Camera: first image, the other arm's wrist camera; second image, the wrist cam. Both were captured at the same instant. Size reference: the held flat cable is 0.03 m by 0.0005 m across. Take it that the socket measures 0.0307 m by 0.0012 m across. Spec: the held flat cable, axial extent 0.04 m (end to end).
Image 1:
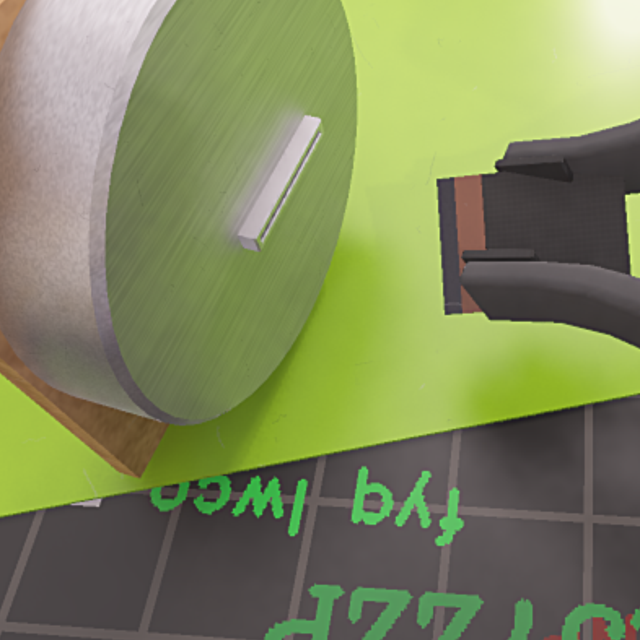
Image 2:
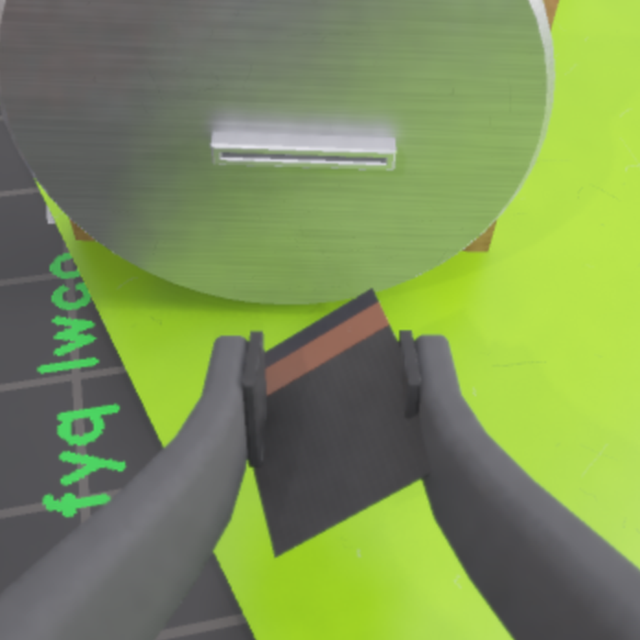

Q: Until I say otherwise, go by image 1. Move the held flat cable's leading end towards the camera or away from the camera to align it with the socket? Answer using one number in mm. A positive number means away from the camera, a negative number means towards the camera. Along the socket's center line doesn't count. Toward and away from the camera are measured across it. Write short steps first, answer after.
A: Image 1: leading end at [440, 246], socket at [292, 182]
Image 2: leading end at [299, 332], socket at [303, 158]
Let g be the gap along the axis, d the offset away from image 1's camera, and s the offset downward in image 1
s ≈ 6.2 mm
In image 1 it looks 33.3 mm out along the axis: 0.91 g + 0.42 d - 0.01 s = 33.3
In image 2 it looks 0.1 mm across the axis (right is positive): 0.57 d - 0.82 s = 0.1
Solving: g = 32.5 mm, d = 9.1 mm
Answer: -9.1
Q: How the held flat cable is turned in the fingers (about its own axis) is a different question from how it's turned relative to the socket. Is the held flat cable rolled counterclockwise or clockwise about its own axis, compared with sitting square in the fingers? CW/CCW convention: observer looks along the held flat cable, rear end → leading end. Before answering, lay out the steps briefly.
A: Across its leading end, its midline runs from [436, 182] to [444, 311]
Square in the fingers, that would run from [445, 195] to [435, 302]
So it's rolled about 28° counterclockwise
Answer: counterclockwise
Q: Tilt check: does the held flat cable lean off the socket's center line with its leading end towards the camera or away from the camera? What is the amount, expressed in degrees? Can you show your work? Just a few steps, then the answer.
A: If it were straight, the held flat cable would be seen about 76° from end-on
It's seen about 75° from end-on
Its rear end leans 76 - 75 = 1° towards the camera, so its leading end points away from the camera
Answer: 1° away
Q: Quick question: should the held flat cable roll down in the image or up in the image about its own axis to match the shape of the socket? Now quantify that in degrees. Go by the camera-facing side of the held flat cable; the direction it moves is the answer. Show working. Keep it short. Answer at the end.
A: Across its leading end, its midline runs from [436, 182] to [444, 311]
Matched to the socket, that would run from [445, 196] to [435, 301]
So it's rolled about 29° down in the image
Answer: 29° up
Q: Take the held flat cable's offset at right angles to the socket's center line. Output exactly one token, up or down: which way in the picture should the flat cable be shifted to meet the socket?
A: up
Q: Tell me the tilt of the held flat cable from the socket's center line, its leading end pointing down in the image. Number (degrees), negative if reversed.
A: +18
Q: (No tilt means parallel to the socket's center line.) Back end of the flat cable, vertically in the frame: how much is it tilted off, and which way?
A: 18°, up
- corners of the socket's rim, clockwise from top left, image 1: [319, 129], [320, 133], [262, 240], [261, 237]
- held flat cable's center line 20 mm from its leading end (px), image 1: [531, 238]
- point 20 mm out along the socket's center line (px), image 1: [380, 202]
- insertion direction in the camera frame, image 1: [-0.96, -0.23, 0.17]
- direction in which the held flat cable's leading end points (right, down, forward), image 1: [-0.98, 0.08, 0.20]
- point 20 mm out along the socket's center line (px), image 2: [301, 235]
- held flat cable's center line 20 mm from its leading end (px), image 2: [327, 411]
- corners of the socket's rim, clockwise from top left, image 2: [221, 153], [385, 158], [384, 163], [222, 158]
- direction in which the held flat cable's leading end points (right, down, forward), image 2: [-0.26, -0.70, 0.67]
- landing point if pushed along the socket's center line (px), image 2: [303, 203]
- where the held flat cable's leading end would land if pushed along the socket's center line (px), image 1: [303, 214]
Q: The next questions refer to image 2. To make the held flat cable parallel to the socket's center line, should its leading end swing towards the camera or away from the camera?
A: towards
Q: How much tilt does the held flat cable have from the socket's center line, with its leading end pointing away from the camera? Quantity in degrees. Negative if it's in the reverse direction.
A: +11
